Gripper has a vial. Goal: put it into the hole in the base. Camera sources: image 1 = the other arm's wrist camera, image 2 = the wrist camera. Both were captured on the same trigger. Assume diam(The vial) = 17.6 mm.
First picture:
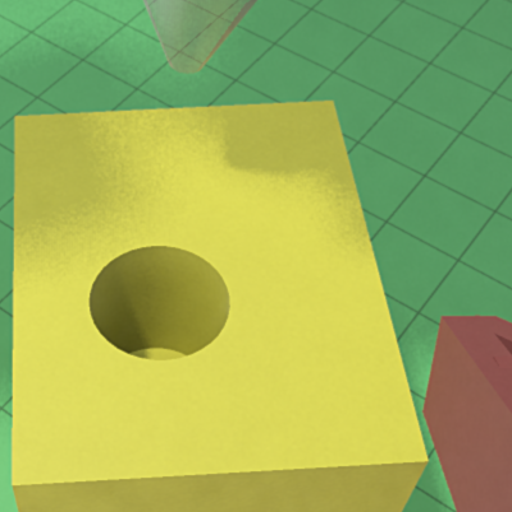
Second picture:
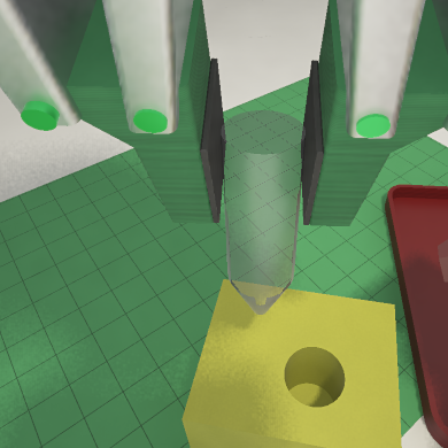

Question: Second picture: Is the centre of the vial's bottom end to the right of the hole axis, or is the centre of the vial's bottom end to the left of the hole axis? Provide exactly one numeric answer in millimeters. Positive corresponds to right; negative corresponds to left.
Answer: -17
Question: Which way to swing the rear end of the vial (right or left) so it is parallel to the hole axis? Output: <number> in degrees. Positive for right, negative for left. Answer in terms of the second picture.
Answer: 0
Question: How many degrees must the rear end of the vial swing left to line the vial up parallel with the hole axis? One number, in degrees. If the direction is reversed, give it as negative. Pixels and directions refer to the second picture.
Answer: 0
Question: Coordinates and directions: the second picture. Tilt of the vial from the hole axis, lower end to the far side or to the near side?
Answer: Near side
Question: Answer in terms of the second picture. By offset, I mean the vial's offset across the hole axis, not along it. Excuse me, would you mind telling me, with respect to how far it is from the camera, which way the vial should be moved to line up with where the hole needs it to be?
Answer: Nearer the camera
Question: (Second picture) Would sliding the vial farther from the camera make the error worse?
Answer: Yes
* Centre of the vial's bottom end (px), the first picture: (186, 61)
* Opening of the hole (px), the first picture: (159, 300)
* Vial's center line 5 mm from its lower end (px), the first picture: (190, 29)
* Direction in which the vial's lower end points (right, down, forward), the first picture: [-0.07, 0.59, 0.80]
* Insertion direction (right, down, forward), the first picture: [0.01, 0.59, 0.81]
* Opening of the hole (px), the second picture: (314, 375)
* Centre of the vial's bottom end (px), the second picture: (260, 308)
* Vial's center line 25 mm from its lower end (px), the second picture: (261, 246)
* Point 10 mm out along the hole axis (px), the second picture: (316, 359)
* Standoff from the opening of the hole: 26 mm
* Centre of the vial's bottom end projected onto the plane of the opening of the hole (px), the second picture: (260, 353)
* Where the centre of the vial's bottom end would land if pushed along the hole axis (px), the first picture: (178, 199)
